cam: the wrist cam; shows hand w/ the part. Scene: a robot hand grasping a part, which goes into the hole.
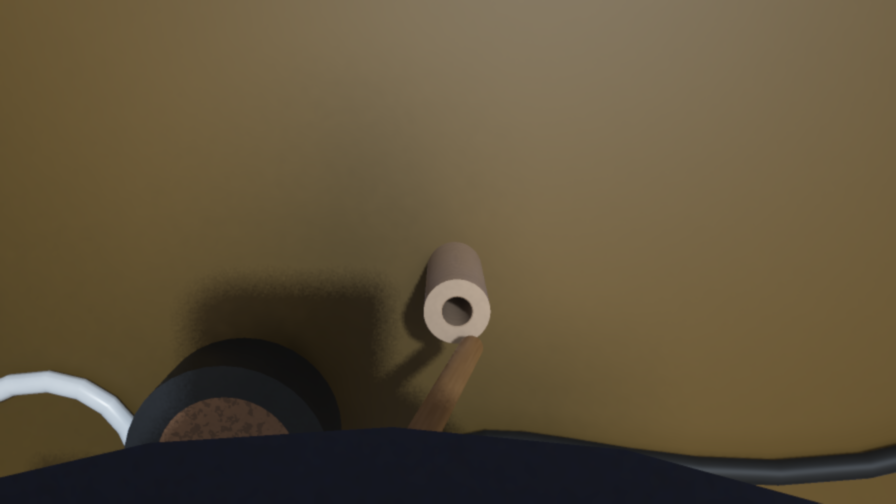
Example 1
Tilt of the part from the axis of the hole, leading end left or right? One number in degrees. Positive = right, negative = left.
+11

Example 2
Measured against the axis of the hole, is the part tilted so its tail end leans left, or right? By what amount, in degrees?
left, 11°

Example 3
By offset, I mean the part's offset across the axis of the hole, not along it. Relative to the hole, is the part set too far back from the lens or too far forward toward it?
Too far back from the lens, 4 mm.

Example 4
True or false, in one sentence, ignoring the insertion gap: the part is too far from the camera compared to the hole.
True, it is too far from the camera.

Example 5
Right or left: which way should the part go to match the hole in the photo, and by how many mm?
Left, 2 mm

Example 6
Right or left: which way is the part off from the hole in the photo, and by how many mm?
Right, 2 mm

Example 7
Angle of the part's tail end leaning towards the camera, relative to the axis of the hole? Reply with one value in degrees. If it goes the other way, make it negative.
+2

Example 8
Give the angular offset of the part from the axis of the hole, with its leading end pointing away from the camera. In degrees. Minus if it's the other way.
+2
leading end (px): (471, 347)
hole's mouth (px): (457, 311)
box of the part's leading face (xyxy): [459, 335, 483, 358]
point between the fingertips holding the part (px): (391, 452)
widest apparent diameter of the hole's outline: 31 px
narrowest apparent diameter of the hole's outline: 29 px
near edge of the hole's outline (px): (455, 297)
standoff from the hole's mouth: 0.009 m
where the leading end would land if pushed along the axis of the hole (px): (469, 332)
